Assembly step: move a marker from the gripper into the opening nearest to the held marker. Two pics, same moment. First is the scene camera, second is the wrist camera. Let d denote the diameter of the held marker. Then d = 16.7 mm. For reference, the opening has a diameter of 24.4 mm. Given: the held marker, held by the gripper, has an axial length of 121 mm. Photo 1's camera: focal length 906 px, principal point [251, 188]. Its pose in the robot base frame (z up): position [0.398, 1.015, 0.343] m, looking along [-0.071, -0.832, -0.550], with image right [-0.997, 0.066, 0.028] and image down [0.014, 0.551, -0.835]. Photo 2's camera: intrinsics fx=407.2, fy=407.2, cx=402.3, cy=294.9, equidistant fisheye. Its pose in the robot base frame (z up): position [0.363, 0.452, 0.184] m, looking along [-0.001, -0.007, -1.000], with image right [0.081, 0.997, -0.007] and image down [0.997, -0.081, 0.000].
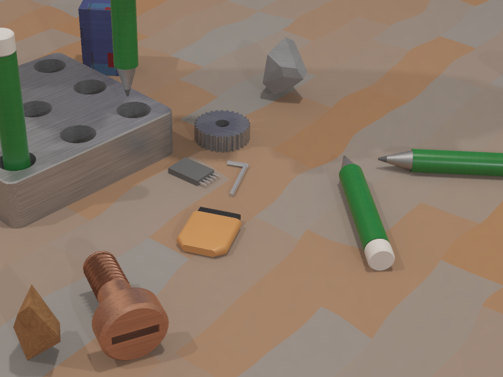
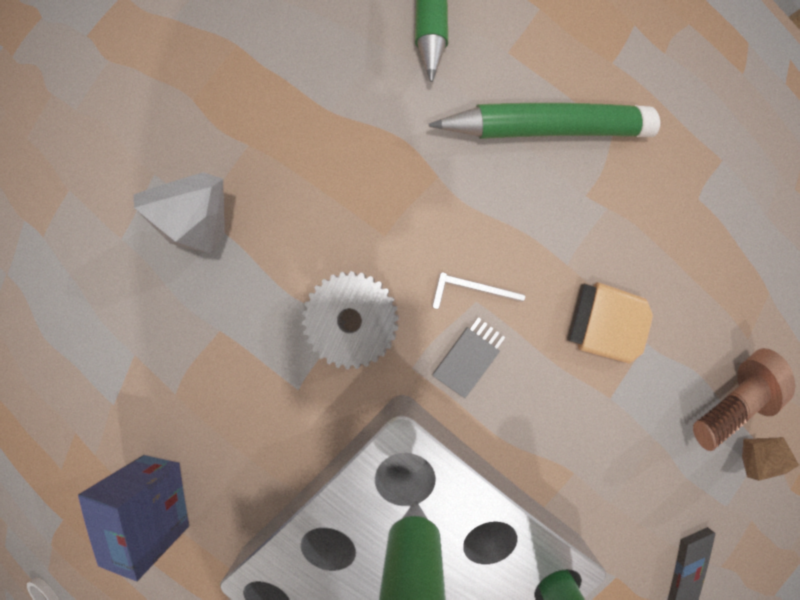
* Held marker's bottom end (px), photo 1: [127, 96]
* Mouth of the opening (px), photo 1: [133, 109]
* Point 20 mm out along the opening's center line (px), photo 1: [132, 84]
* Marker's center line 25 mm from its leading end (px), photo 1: [126, 62]
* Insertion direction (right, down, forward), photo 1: [-0.03, 0.83, 0.55]
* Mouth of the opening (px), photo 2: [405, 480]
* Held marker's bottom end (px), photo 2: [415, 502]
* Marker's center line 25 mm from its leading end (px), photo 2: [414, 539]
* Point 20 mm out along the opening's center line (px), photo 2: [405, 504]
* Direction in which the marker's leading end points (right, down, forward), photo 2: [0.04, 0.00, 1.00]
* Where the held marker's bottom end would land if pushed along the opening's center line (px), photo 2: [414, 487]
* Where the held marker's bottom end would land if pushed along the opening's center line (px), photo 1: [128, 112]

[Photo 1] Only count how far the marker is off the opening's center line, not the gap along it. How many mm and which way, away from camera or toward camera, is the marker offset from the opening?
3.2 mm toward the camera.

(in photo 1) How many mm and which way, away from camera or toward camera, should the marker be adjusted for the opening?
3.2 mm away from the camera.

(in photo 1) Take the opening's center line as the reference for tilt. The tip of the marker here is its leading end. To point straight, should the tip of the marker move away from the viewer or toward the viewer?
away

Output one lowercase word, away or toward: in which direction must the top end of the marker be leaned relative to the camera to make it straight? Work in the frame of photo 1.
toward

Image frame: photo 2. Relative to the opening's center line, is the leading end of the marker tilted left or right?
Right

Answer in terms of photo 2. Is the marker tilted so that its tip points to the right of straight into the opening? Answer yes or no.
yes
